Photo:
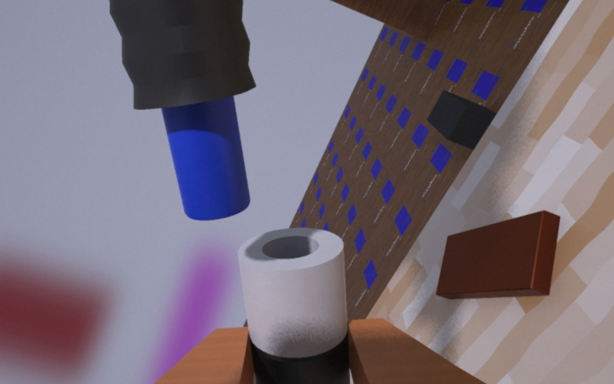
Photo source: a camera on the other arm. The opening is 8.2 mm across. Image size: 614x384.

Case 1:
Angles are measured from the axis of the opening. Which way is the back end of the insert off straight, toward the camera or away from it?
Toward the camera, by 2°.
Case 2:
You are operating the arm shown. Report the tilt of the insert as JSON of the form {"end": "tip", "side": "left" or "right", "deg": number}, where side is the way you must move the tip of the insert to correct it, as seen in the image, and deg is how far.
{"end": "tip", "side": "left", "deg": 2}
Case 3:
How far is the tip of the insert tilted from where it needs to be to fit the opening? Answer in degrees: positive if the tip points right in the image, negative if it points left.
+2°
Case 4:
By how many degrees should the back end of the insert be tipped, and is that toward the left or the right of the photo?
2°, toward the right.
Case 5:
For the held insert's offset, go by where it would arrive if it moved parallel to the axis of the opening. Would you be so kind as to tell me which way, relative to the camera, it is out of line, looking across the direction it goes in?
Toward the camera
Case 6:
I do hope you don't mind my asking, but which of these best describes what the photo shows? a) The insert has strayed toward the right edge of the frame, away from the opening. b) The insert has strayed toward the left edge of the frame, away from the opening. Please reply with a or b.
b
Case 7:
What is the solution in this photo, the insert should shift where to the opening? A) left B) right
B
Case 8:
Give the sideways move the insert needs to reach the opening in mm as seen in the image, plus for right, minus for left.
+8.5 mm
